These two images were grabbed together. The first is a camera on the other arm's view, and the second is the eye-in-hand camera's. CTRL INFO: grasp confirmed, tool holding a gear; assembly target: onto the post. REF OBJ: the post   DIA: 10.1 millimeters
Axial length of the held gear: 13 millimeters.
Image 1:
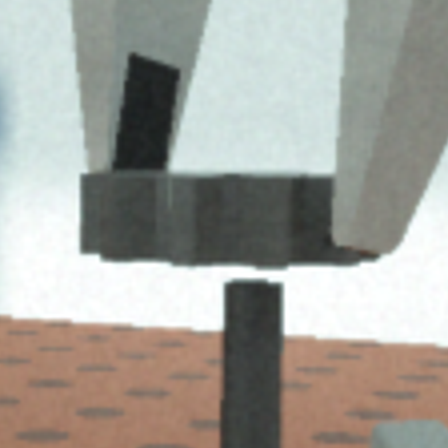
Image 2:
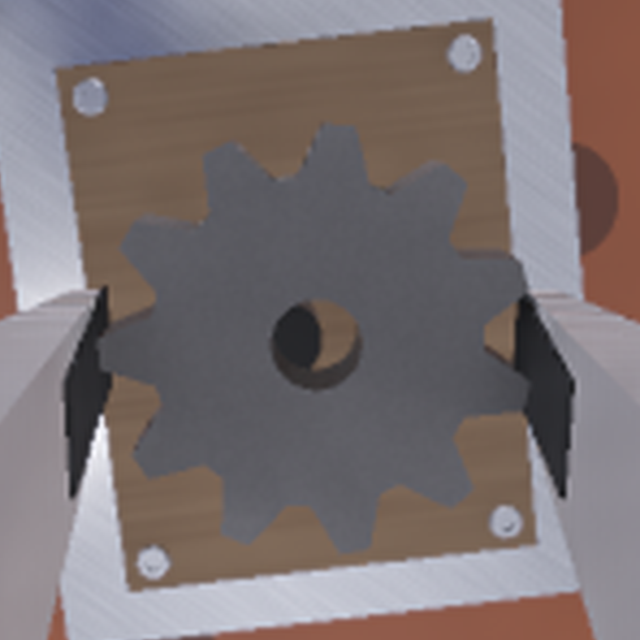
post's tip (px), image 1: (253, 281)
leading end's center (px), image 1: (227, 255)
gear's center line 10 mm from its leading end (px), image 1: (228, 195)
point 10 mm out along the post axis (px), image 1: (254, 220)
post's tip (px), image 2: (282, 340)
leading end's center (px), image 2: (314, 327)
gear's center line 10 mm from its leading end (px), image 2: (316, 340)
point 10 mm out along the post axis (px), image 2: (284, 354)
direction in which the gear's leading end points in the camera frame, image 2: [0.00, -0.16, 0.99]
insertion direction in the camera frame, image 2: [-0.02, -0.17, 0.99]
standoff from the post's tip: 4.2 mm
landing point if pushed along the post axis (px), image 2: (312, 322)
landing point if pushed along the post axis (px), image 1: (226, 280)
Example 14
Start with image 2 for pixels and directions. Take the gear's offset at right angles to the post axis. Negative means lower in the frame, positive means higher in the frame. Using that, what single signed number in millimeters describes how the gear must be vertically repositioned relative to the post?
-2.3 mm
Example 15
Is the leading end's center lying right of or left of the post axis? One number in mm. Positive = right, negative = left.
3.8
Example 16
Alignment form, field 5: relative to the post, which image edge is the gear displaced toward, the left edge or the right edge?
Right edge
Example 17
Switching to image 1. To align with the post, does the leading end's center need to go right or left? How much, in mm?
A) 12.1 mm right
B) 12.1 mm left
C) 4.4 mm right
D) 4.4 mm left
C
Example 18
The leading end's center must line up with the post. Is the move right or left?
right
